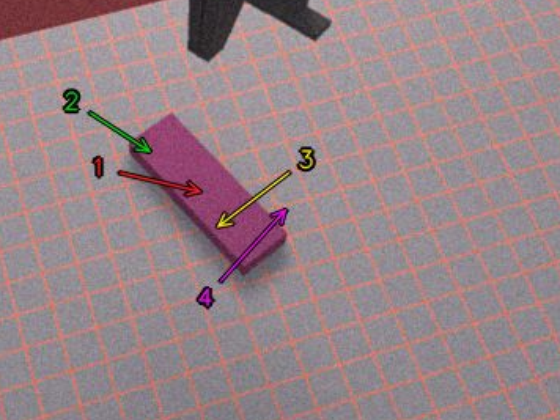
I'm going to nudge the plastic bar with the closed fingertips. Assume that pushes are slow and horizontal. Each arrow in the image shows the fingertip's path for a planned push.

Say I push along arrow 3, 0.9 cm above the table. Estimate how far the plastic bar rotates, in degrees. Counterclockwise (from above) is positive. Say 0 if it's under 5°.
-32
